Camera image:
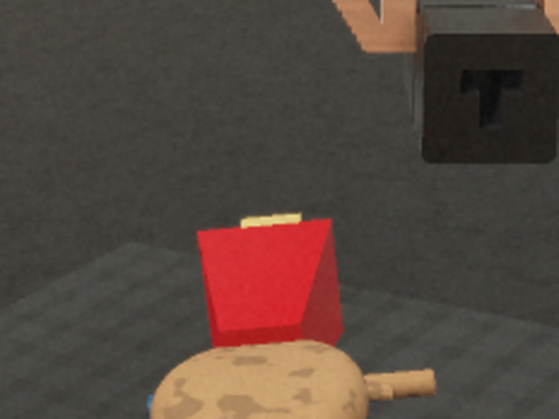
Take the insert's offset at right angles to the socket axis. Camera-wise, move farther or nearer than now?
Nearer
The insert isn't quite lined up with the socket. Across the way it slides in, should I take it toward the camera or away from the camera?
toward
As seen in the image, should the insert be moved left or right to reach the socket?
Right
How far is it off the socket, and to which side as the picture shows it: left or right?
21.9 mm to the left
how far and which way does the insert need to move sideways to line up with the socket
21.9 mm right
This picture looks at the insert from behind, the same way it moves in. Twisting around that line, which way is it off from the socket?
Counterclockwise.
